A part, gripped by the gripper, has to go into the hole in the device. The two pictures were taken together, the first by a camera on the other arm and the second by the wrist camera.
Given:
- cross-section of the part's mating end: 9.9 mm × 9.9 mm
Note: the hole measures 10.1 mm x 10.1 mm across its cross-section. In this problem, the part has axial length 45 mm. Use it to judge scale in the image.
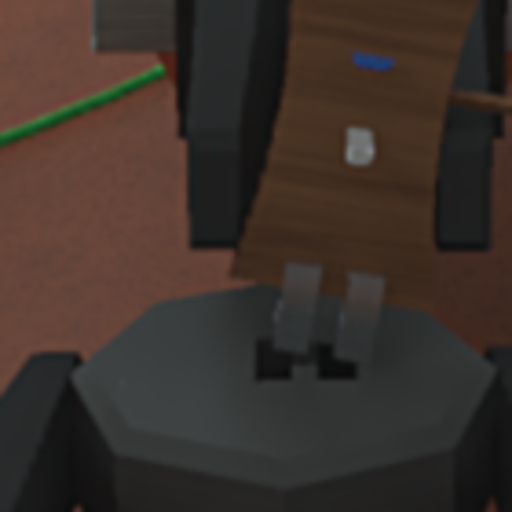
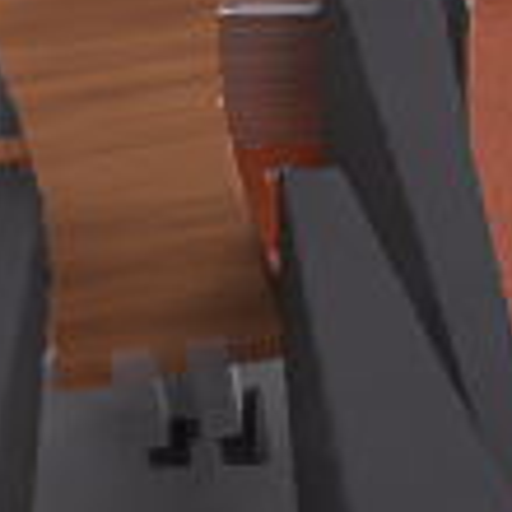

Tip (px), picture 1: (321, 337)
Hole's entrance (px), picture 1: (304, 356)
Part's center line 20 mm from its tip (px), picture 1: (353, 153)
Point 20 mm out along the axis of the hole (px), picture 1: (303, 172)
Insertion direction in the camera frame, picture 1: [0.01, 0.98, 0.19]
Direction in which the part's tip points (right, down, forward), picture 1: [-0.16, 0.97, 0.16]
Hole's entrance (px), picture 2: (205, 425)
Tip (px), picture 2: (185, 406)
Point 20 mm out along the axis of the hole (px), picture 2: (205, 222)
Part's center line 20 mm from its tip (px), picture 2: (145, 209)
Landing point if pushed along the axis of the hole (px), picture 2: (185, 426)
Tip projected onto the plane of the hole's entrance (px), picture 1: (321, 355)
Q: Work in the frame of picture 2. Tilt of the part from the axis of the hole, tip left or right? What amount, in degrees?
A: 10° right
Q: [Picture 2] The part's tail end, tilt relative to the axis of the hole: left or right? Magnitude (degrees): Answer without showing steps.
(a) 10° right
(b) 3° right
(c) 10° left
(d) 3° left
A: c
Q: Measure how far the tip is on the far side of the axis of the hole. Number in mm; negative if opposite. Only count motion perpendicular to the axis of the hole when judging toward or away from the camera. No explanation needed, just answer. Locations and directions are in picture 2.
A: 0
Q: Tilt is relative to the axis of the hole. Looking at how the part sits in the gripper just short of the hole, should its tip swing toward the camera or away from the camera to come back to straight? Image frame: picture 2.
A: Its tip should swing 2° toward the camera.
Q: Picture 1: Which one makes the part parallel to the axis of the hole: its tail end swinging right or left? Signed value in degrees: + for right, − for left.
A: -10
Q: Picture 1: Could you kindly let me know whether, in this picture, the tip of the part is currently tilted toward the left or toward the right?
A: The tip is tilted toward the left.
